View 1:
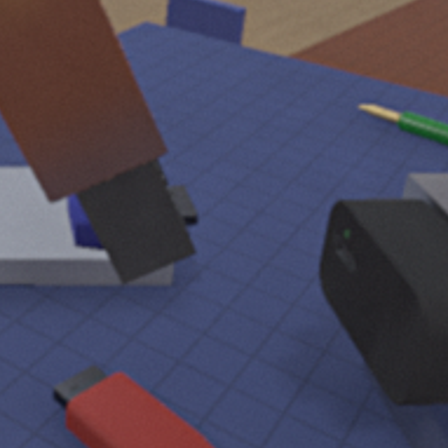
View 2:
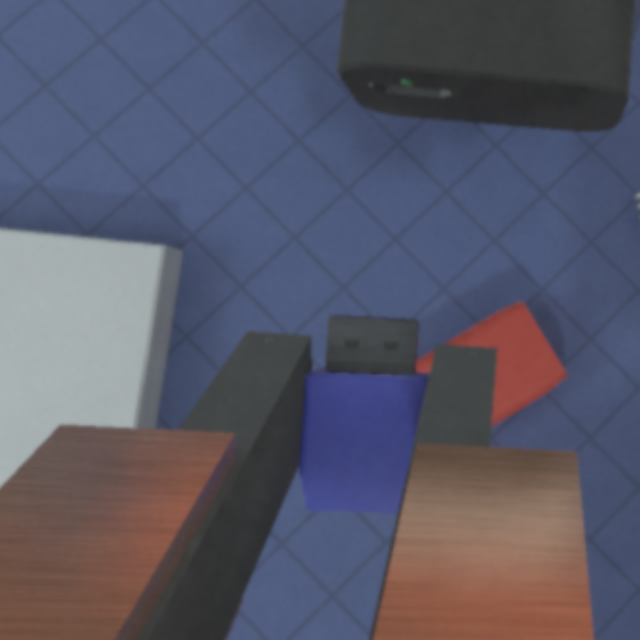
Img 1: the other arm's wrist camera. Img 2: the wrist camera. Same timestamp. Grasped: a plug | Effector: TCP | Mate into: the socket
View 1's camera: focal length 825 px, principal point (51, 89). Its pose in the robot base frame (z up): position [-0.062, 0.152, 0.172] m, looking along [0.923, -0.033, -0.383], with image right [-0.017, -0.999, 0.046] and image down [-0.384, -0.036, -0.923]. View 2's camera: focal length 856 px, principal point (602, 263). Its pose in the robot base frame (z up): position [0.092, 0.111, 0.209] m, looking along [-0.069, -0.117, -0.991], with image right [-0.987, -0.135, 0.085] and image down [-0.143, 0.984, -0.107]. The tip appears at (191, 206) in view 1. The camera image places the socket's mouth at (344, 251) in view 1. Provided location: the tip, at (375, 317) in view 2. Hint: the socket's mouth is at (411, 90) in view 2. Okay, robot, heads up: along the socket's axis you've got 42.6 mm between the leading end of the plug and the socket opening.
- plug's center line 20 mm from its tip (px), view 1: (112, 213)
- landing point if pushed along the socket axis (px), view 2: (399, 65)
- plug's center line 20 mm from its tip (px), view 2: (367, 440)
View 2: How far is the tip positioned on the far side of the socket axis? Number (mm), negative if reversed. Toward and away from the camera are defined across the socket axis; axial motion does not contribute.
-14
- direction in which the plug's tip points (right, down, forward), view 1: [0.99, -0.07, 0.08]
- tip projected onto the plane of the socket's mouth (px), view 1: (353, 206)
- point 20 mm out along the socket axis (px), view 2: (401, 197)
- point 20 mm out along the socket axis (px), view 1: (270, 252)
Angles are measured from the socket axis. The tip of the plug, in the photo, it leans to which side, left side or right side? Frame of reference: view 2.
left
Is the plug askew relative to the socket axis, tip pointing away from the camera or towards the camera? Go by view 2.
towards
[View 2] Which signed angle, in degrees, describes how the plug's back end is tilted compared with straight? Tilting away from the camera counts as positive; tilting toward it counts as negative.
+5°
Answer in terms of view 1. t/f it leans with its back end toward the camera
false
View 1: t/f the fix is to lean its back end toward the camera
true
